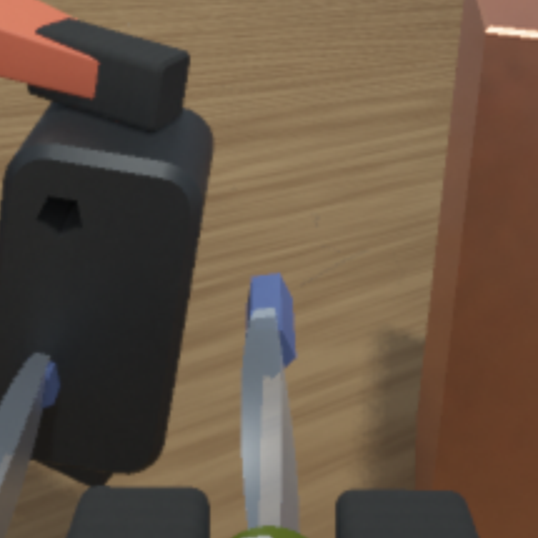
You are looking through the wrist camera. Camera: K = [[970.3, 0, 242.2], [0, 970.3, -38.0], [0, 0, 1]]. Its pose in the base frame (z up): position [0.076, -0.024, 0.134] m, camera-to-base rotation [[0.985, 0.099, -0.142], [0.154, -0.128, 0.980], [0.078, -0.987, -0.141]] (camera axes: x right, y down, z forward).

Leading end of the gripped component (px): (268, 292)
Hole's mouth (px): (60, 216)
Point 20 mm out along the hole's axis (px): (12, 312)
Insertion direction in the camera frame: [0.04, -0.19, 0.98]
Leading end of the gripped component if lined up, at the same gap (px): (54, 228)
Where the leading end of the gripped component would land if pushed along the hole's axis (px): (268, 278)

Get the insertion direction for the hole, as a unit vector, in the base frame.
[-0.12, 0.99, 0.06]

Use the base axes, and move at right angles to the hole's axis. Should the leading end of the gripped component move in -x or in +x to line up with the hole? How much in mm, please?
24.2 mm -x

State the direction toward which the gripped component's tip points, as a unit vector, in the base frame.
[-0.13, 0.99, -0.04]

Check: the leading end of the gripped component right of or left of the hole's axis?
Right

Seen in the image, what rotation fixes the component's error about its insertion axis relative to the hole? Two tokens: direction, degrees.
clockwise 17

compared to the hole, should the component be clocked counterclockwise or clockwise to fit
clockwise

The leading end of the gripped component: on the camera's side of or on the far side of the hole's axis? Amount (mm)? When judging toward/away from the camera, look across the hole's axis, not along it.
1.4 mm to the far side

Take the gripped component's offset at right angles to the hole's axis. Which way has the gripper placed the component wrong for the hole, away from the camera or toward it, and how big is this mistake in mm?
Away from the camera, 1.4 mm.
